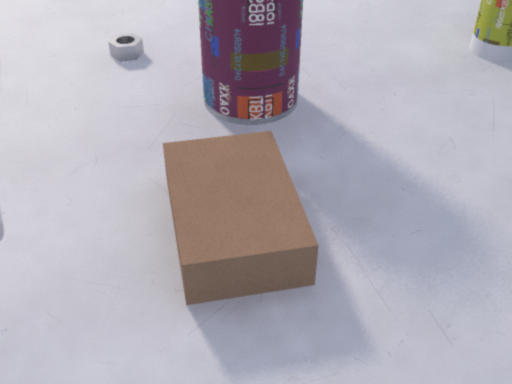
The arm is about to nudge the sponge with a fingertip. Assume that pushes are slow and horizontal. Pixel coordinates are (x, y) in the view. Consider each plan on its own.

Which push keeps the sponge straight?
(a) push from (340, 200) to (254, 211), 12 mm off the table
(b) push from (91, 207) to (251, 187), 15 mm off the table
(a)

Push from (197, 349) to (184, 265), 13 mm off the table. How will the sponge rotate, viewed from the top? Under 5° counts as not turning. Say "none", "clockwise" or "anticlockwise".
clockwise

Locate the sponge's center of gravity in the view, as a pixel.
(233, 208)

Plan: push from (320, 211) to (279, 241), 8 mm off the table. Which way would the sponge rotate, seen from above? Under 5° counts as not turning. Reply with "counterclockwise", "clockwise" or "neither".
clockwise

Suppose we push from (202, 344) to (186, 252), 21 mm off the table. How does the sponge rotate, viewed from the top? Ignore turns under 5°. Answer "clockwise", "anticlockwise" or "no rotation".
clockwise

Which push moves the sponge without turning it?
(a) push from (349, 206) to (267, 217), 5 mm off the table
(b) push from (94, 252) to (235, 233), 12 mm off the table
(a)

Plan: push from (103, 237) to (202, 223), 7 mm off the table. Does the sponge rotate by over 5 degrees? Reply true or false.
false
